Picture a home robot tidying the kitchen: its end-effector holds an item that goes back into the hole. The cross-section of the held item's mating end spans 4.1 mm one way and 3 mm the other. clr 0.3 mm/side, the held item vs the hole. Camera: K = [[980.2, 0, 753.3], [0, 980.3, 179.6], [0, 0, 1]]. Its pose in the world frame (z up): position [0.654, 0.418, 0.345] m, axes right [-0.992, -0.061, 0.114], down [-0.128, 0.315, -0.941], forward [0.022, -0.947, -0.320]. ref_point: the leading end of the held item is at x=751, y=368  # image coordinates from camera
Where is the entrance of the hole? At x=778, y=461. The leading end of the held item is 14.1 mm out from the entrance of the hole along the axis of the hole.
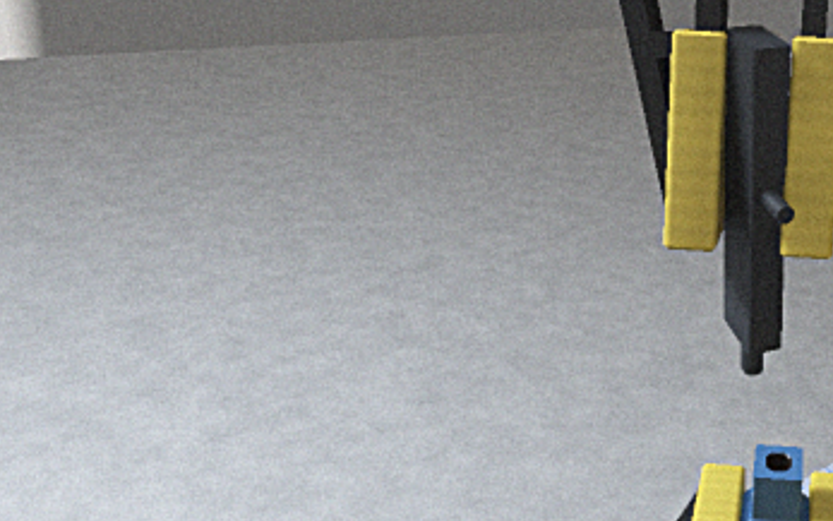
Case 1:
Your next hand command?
Swing the item's tail end 5° away from the camera, pivoting on its tip. Roll it 25° clockwise, as seen from its tail end. Move the item 5 mm right and 2 mm toward the camera. Then slide it straight in.
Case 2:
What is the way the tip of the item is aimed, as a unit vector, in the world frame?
[-0.09, -0.09, -0.99]
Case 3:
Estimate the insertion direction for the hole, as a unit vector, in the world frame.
[-0.07, 0.00, -1.00]
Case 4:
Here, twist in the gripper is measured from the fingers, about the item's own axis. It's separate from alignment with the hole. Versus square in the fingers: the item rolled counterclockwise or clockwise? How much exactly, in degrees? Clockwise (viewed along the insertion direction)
Unclear from this view: somewhere between 10° counterclockwise and 45° counterclockwise. A closer look or another angle would help.
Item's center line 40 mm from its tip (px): x=755, y=110
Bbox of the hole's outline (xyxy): [766, 452, 790, 471]
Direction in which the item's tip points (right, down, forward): [-0.01, 0.91, 0.40]
